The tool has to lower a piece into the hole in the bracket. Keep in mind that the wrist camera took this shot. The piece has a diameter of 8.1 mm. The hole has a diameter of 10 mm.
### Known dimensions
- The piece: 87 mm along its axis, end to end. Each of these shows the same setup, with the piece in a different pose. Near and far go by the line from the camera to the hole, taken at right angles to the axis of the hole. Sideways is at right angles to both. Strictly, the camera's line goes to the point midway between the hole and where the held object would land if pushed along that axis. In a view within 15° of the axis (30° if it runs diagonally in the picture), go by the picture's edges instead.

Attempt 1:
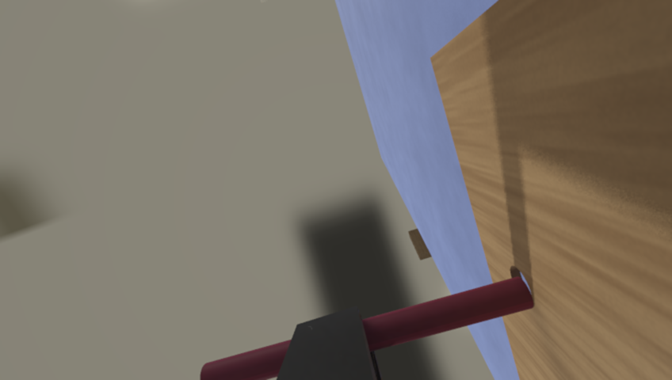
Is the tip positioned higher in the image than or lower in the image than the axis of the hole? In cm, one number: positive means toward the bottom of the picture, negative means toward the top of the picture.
0.20

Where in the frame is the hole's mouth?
(520, 284)

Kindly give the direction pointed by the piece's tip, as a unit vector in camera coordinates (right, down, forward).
[0.95, -0.30, -0.09]

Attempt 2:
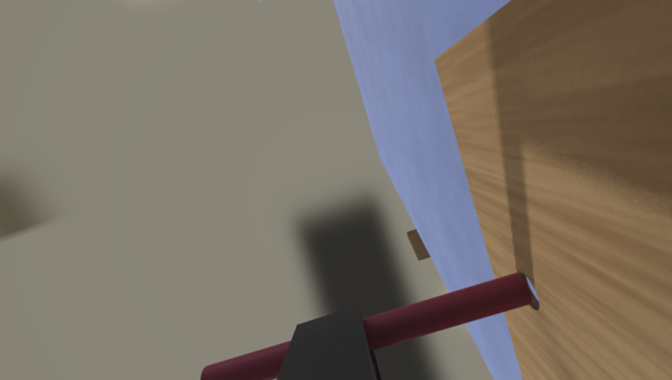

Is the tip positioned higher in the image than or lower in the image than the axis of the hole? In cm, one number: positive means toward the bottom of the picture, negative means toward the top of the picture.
-0.07

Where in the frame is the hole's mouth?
(527, 290)

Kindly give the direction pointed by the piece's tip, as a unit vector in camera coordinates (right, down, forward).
[0.94, -0.32, -0.08]

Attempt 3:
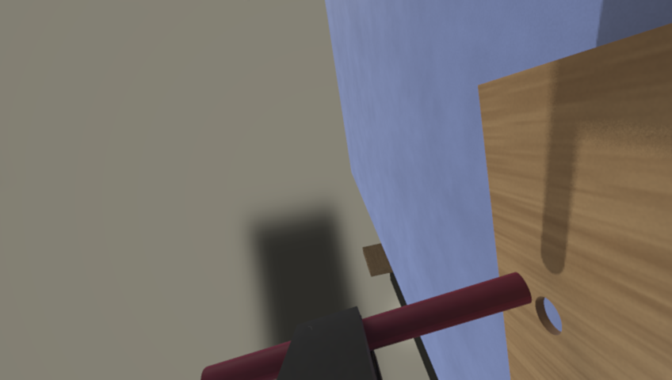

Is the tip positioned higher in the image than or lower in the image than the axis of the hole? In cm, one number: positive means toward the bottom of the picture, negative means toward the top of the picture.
-0.78

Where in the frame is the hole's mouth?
(547, 315)

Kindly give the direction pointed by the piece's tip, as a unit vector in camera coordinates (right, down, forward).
[0.94, -0.32, -0.08]

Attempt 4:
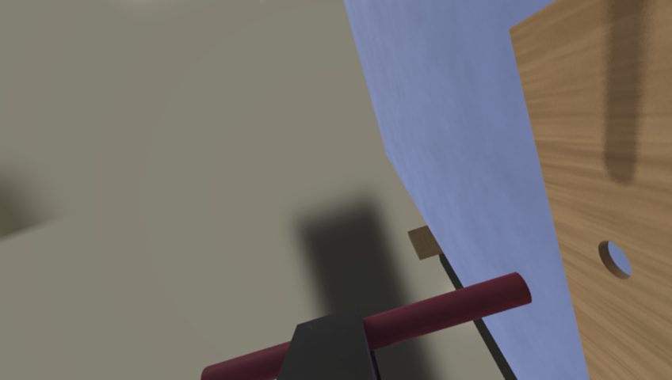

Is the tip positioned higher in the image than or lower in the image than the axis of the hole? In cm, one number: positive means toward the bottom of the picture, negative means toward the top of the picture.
0.00

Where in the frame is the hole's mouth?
(613, 259)

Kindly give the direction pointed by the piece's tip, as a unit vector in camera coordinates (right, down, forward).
[0.94, -0.32, -0.08]

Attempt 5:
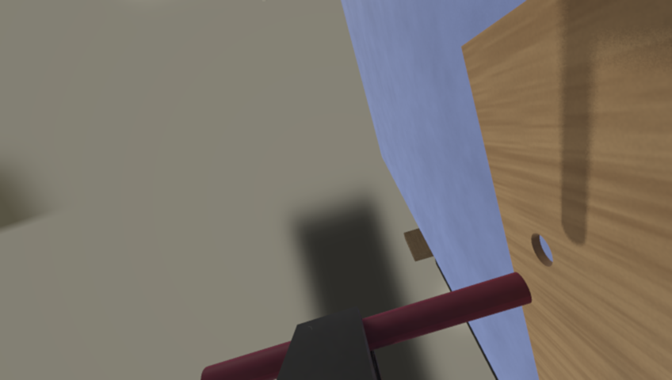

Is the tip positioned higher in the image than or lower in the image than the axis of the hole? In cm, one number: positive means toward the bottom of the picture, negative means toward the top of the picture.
0.78

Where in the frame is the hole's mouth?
(541, 249)

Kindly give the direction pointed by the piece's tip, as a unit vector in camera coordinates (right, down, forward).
[0.94, -0.32, -0.08]

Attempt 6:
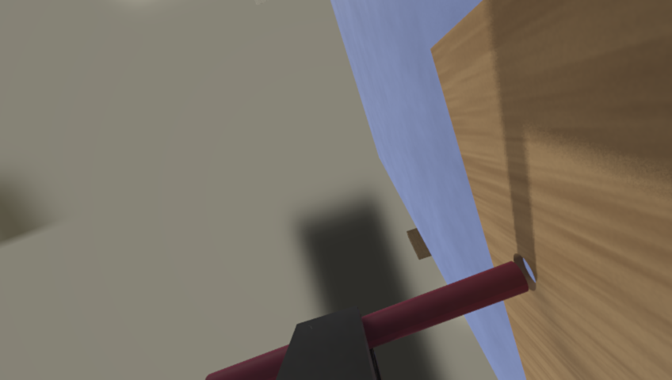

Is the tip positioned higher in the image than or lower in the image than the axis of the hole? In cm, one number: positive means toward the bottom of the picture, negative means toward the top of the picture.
0.06

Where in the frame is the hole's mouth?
(524, 271)

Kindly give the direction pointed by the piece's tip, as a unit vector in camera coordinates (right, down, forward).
[0.92, -0.38, -0.09]

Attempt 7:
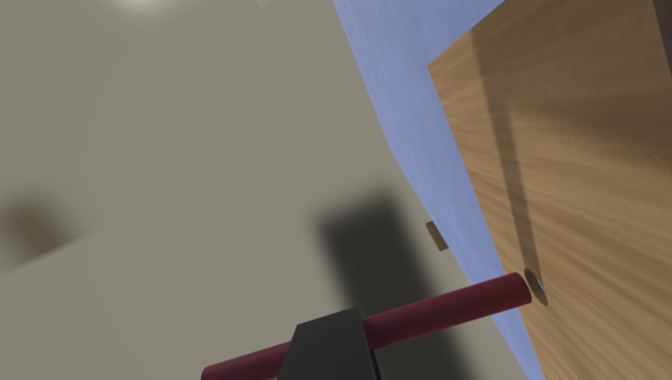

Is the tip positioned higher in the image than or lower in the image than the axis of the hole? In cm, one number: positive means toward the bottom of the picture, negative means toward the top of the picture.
-0.08

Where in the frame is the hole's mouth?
(535, 286)

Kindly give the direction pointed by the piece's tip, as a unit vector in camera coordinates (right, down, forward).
[0.94, -0.32, -0.08]
